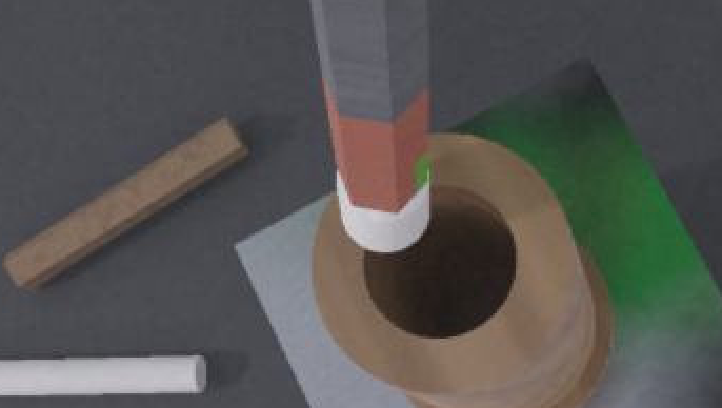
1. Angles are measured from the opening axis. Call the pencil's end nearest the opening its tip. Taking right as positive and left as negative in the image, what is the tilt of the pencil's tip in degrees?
-9.4°
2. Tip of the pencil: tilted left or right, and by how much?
Left by 9.4°
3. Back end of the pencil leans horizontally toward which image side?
Right
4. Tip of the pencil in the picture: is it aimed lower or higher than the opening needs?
lower
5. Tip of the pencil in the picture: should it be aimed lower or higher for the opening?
higher
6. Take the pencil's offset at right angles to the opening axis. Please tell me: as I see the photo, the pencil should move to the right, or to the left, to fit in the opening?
To the right
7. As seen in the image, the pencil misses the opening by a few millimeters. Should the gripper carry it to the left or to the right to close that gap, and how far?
To the right, 4.7 mm
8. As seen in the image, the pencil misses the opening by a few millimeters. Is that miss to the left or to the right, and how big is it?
To the left, 4.7 mm
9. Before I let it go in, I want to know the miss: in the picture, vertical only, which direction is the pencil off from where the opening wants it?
Up
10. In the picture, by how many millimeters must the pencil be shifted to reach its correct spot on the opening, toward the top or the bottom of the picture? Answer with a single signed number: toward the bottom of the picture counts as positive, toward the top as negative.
+4.2 mm
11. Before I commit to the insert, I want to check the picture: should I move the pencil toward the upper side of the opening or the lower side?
Move it toward the lower side in the picture.
